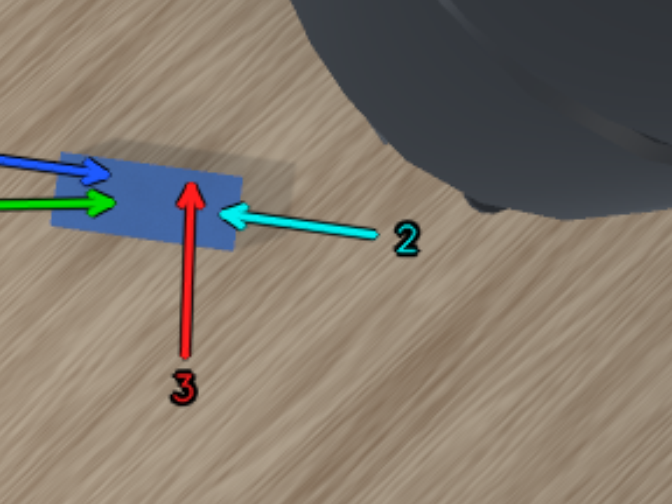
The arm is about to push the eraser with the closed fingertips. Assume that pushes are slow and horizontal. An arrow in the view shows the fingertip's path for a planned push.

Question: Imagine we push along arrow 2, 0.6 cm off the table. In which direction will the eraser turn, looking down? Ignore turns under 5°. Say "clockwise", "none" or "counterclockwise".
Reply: none
